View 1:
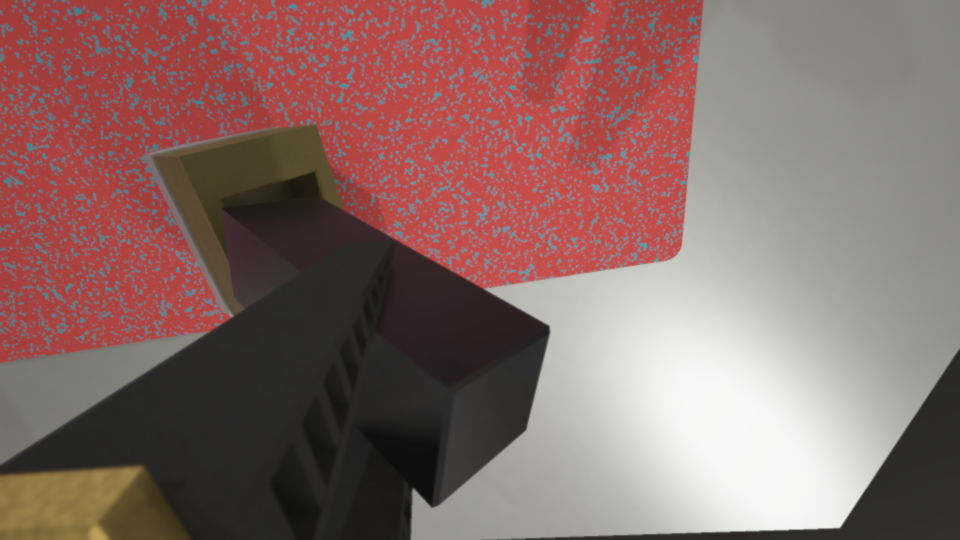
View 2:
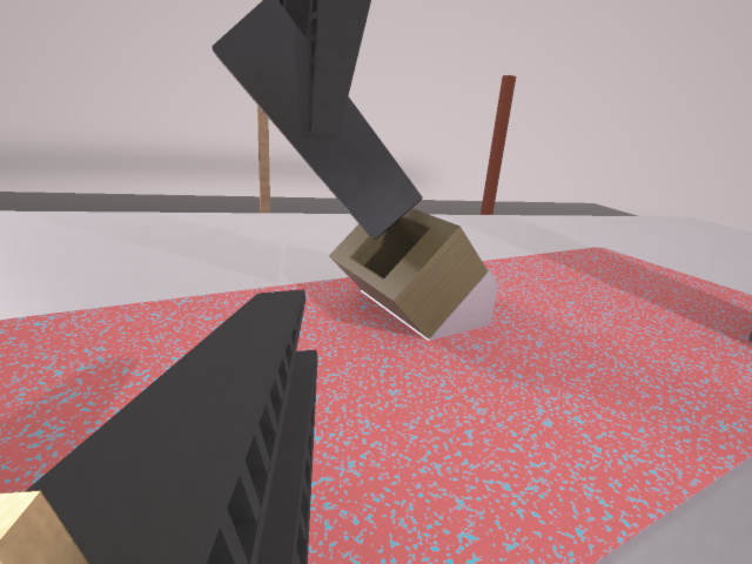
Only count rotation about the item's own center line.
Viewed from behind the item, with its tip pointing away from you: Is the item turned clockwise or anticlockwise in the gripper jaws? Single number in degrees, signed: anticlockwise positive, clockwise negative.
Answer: -9.3
